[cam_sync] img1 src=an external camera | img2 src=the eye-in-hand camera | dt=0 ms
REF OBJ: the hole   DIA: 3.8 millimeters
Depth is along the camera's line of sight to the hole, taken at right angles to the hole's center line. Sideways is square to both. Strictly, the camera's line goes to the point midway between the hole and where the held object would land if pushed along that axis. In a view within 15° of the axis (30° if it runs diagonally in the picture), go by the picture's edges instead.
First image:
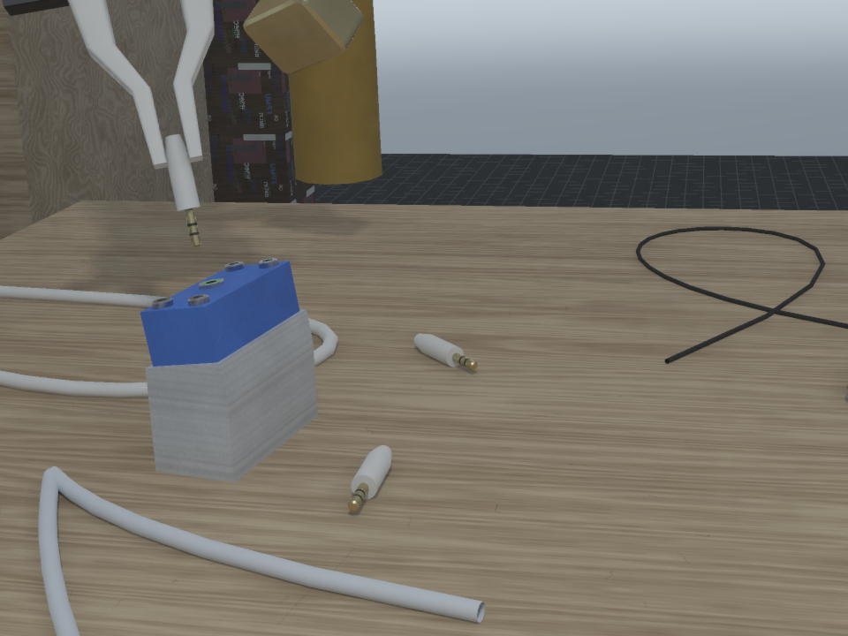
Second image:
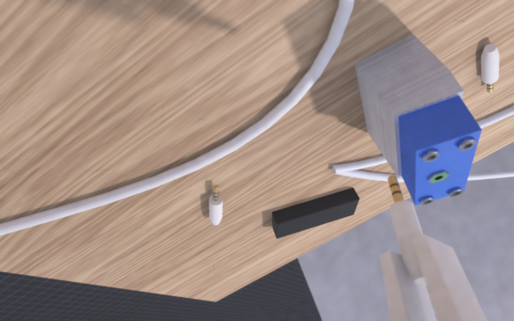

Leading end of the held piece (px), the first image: (197, 246)
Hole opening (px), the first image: (211, 282)
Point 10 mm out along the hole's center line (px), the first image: (204, 253)
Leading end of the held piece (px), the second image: (391, 177)
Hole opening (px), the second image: (438, 177)
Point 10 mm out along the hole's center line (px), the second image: (448, 196)
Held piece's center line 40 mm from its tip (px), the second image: (422, 276)
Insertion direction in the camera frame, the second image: [-0.16, -0.82, 0.55]
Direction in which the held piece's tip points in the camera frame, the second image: [0.00, -0.75, 0.66]
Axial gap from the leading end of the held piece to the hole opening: 7.1 mm
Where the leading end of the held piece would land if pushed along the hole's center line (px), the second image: (385, 162)
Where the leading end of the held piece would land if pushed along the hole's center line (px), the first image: (201, 265)

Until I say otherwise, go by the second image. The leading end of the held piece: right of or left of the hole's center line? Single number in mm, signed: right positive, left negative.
-16.6

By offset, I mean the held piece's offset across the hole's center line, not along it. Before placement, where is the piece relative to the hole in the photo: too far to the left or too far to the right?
It's too far to the left.

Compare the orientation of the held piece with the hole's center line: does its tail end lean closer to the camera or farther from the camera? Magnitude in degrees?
Closer, 10.9 degrees

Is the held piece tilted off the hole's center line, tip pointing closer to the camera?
No

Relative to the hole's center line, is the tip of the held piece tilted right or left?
Right

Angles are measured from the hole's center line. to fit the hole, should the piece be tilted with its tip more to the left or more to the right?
left

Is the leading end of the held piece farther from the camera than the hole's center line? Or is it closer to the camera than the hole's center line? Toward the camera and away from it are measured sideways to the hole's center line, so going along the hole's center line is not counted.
Closer

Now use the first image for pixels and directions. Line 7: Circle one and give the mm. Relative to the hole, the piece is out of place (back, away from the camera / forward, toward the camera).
Back, away from the camera, 37.6 mm
